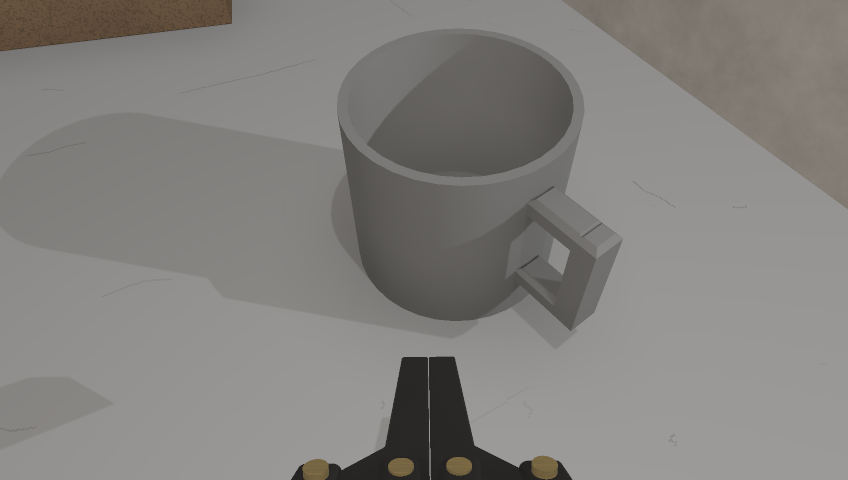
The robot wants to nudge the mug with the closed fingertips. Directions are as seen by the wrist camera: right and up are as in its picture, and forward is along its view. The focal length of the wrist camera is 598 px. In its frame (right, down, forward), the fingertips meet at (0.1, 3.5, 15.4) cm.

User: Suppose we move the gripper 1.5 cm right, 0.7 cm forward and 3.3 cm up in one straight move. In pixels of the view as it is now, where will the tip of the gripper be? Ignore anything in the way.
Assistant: (485, 247)

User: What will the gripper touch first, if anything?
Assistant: Nothing
